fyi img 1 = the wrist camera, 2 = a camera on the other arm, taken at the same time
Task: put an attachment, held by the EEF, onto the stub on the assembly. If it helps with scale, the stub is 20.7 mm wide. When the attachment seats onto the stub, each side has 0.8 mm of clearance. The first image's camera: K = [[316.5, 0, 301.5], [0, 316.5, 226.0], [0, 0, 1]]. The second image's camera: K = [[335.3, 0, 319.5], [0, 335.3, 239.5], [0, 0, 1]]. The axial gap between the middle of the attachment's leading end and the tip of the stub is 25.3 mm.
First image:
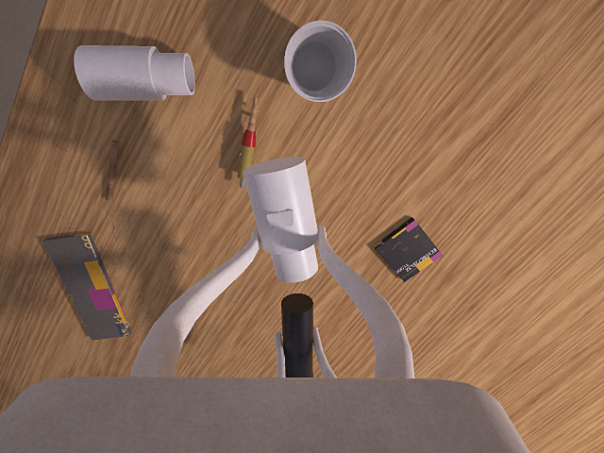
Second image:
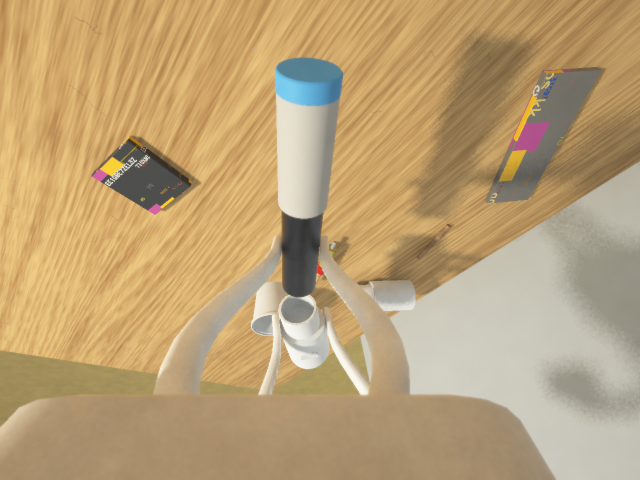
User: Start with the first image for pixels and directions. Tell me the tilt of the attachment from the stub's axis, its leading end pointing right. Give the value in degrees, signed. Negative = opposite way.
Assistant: 10
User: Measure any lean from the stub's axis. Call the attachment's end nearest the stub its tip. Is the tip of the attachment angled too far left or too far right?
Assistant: Too far right
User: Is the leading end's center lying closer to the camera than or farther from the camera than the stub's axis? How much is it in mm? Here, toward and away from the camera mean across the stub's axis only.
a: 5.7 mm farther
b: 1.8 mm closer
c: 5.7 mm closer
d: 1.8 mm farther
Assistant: b
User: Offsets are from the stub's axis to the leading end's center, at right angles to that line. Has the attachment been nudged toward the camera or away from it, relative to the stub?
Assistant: Toward it
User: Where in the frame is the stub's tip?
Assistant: (297, 302)
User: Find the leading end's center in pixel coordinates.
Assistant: (297, 270)
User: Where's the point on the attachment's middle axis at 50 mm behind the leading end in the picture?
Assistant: (279, 192)
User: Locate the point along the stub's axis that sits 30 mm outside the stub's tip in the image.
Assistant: (296, 262)
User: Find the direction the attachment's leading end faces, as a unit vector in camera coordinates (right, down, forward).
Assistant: [0.18, 0.90, 0.39]
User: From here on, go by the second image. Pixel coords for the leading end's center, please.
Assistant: (297, 308)
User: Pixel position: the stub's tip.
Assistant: (298, 283)
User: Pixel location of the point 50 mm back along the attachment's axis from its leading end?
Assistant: (306, 340)
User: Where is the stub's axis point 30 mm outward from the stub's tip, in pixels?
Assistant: (297, 309)
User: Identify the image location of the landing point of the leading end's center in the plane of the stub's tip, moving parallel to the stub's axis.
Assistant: (298, 285)
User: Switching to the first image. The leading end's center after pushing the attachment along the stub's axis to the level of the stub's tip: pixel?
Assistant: (297, 304)
